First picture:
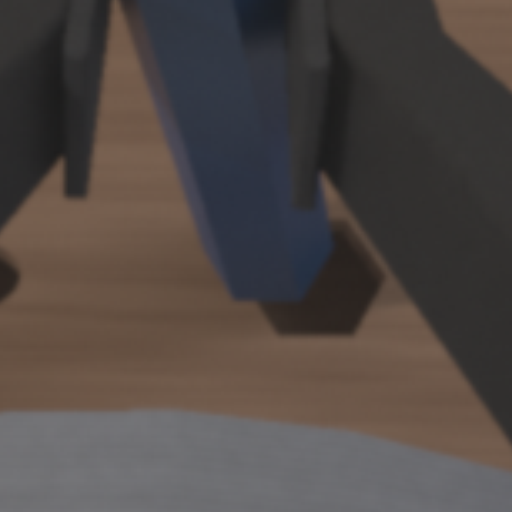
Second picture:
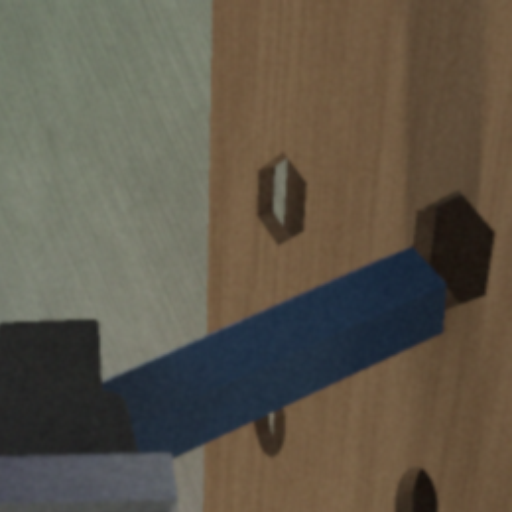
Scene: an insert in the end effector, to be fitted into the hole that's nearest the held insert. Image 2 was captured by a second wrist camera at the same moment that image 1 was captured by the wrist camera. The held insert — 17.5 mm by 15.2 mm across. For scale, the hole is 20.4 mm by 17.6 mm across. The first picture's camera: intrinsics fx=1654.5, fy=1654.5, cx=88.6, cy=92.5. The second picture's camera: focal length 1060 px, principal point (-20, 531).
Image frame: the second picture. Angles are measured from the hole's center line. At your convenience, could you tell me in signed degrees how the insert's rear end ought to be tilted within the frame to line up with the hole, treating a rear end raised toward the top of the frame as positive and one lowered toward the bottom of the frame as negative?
+9°
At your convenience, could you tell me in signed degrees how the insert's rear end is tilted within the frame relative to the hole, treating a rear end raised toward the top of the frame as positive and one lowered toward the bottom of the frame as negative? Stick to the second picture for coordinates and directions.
-9°
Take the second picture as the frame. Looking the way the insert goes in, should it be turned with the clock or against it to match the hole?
Against it
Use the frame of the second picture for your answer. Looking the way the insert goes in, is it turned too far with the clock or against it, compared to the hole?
With it
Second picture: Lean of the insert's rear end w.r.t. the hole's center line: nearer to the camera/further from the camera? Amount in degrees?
Further, 1 deg
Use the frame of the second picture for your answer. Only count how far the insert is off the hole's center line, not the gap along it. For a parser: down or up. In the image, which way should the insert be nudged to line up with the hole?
up
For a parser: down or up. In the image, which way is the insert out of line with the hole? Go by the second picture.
down
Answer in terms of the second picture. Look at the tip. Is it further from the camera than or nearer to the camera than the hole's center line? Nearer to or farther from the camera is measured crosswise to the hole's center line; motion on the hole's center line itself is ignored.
Further
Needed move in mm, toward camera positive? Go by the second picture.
3.7 mm
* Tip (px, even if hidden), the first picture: (268, 249)
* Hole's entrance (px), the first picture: (312, 276)
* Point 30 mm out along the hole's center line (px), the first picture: (333, 174)
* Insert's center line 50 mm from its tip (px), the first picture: (224, 75)
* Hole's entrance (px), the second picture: (450, 252)
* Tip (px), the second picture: (412, 294)
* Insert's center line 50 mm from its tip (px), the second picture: (162, 407)
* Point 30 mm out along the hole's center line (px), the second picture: (297, 287)
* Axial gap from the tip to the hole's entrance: 5.6 mm
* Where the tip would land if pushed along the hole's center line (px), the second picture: (439, 287)
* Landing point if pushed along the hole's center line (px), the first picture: (265, 267)
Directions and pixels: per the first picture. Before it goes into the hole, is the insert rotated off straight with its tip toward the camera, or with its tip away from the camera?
It's rotated with its tip away from the camera.
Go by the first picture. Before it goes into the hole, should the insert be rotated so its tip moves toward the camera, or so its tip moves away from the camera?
It should be rotated so its tip moves toward the camera.
